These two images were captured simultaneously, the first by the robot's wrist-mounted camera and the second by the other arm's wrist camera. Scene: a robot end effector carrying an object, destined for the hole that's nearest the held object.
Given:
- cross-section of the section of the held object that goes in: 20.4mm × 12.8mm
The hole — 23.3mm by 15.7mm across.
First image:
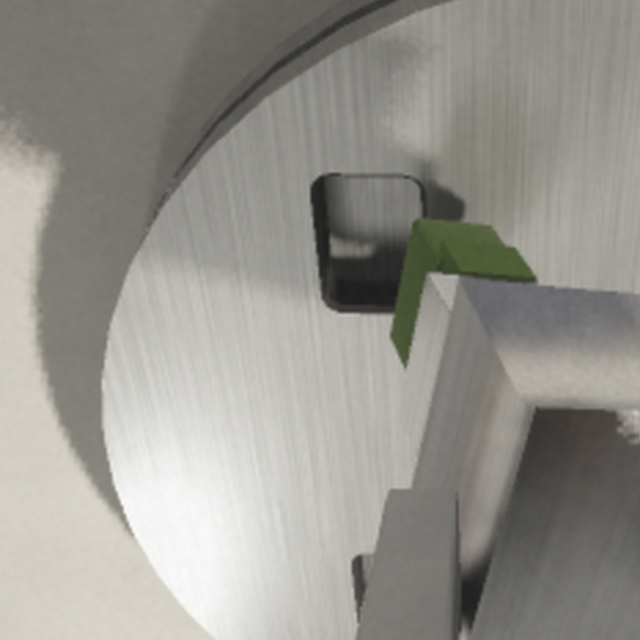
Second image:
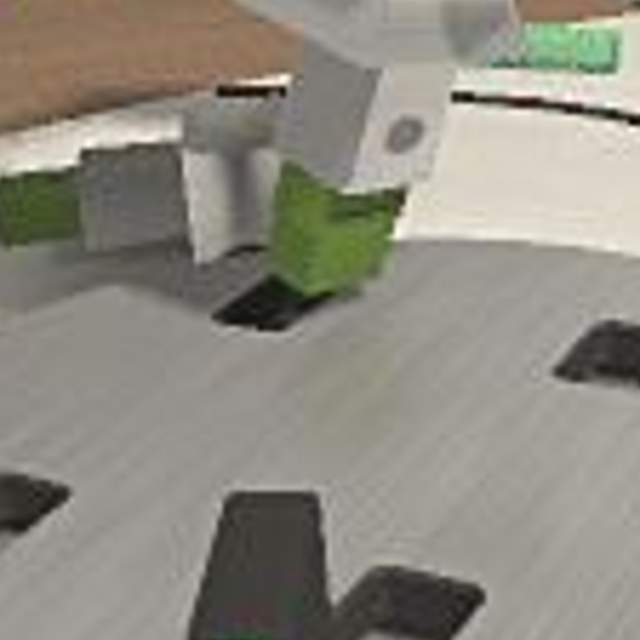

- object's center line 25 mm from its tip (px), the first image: (486, 364)
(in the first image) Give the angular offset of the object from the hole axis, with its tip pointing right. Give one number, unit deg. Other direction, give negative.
-17
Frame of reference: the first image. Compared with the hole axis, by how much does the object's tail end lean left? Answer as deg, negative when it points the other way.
-17
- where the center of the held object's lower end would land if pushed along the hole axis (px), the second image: (325, 310)
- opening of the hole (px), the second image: (278, 300)
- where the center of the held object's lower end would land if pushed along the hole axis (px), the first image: (441, 253)
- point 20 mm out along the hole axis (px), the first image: (359, 323)
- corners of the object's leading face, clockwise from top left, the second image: (261, 265), (334, 249), (379, 278), (307, 296)
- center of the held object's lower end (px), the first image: (439, 281)
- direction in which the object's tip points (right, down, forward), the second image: [-0.30, 0.83, 0.48]
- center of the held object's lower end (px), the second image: (321, 271)
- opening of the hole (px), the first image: (372, 247)
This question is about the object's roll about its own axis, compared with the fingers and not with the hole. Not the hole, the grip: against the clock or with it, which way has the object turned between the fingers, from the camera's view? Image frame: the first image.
with
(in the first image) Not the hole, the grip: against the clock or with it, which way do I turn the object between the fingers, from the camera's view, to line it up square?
against
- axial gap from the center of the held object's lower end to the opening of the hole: 7.7 mm
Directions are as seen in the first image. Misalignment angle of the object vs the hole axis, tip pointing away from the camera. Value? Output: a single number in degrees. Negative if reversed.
+9
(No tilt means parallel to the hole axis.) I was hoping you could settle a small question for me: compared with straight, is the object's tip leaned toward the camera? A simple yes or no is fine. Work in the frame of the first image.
No
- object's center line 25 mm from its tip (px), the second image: (354, 148)
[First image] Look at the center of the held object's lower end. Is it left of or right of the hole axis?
right
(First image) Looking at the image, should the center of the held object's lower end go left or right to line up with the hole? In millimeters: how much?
10.9 mm left
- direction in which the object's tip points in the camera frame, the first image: [-0.30, -0.60, 0.74]
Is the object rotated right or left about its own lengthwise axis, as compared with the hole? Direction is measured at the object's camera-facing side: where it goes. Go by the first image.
right
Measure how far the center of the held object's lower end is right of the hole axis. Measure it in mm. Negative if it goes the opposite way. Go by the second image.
+8.6
